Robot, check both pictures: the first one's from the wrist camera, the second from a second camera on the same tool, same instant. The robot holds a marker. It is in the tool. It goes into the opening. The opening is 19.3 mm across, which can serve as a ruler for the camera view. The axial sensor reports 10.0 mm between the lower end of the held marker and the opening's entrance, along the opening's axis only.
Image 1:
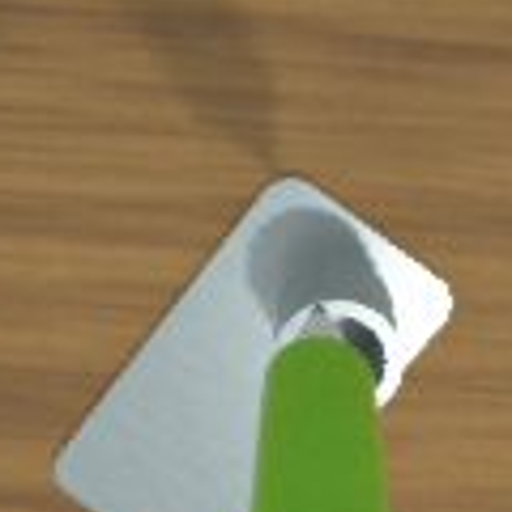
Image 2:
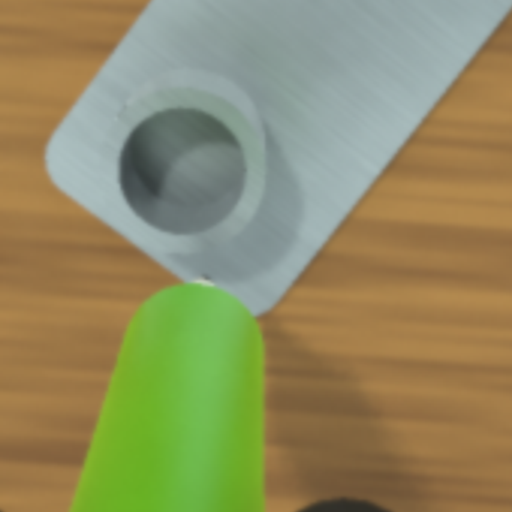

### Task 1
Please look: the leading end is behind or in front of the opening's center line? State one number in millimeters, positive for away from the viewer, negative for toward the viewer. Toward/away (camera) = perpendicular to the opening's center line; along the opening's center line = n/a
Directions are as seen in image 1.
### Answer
-14.6
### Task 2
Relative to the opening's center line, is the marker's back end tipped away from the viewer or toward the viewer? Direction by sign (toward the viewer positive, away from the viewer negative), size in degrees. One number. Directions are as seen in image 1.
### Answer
0
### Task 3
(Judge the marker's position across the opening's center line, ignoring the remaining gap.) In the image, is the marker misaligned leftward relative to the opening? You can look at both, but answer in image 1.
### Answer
Yes
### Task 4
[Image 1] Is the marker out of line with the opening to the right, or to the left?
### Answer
left
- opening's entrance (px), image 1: (337, 362)
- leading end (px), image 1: (318, 308)
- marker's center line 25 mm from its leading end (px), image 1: (318, 357)
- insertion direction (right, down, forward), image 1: [0.00, -0.32, 0.95]
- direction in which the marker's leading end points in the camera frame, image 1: [0.00, -0.32, 0.95]
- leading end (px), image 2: (204, 281)
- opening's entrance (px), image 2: (182, 171)
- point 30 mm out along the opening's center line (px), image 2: (171, 208)
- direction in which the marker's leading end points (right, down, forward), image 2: [0.00, -0.28, 0.96]
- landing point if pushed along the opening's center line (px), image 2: (206, 266)
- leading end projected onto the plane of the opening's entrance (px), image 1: (318, 290)
